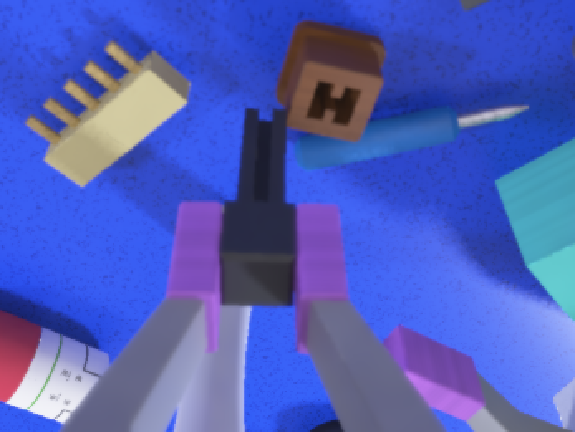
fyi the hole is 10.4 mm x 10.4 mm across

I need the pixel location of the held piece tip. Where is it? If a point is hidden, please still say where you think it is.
(265, 124)

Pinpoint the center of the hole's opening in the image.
(333, 104)

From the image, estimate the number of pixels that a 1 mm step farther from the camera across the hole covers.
3.6

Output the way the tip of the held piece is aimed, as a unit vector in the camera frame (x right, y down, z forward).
[0.02, -0.62, 0.78]

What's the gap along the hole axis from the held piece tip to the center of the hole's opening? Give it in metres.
0.0004 m

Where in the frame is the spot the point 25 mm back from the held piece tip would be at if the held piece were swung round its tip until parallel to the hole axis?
(264, 192)

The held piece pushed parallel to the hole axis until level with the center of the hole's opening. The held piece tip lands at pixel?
(265, 123)

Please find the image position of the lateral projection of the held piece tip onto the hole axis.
(333, 105)

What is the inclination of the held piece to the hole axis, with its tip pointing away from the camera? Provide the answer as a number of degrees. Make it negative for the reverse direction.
2

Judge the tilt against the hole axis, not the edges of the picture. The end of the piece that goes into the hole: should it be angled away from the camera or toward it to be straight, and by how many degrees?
Toward the camera, 2°

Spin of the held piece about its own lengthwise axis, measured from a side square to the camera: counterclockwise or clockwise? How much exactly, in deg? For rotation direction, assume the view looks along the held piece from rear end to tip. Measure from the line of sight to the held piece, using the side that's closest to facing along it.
2° counterclockwise

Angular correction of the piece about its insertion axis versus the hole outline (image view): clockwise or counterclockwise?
clockwise

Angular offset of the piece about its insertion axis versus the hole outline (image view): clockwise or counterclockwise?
counterclockwise

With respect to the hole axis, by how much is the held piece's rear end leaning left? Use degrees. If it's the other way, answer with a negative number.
1

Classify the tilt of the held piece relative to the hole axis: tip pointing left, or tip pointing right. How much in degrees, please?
1° right

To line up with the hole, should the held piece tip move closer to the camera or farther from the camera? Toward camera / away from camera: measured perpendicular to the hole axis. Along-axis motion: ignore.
Closer

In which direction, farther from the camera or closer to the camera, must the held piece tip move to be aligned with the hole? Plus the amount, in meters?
0.0045 m closer
